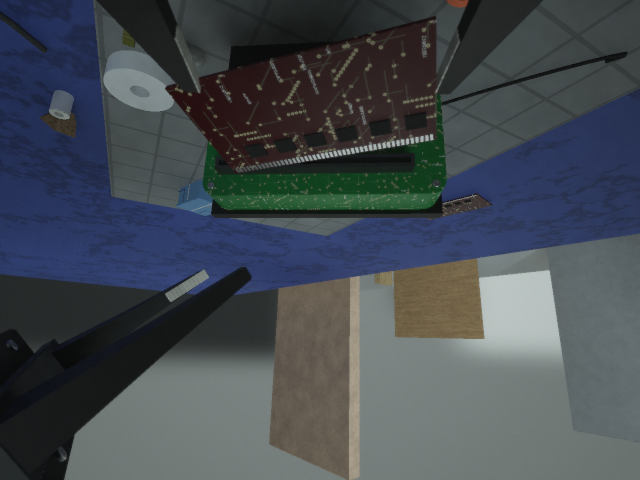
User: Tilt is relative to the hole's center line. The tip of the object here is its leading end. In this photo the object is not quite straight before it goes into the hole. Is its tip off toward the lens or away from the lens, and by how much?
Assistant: Toward the lens, 12°

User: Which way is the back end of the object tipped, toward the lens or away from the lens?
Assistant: Away from the lens

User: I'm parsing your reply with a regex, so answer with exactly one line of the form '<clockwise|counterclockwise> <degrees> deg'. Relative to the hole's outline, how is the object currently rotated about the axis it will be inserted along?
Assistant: counterclockwise 2 deg

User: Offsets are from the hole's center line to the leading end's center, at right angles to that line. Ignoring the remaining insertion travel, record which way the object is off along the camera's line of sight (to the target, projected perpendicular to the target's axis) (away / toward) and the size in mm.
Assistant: Toward, 6.3 mm

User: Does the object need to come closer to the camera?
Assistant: No.

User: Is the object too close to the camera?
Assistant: Yes.

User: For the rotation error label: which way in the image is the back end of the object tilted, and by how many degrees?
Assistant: Left, 10°

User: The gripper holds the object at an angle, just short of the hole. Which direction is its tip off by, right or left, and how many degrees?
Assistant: Right, 10 degrees

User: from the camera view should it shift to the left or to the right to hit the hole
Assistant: to the left

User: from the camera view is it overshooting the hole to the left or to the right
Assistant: to the right

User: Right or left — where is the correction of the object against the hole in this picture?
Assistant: Left
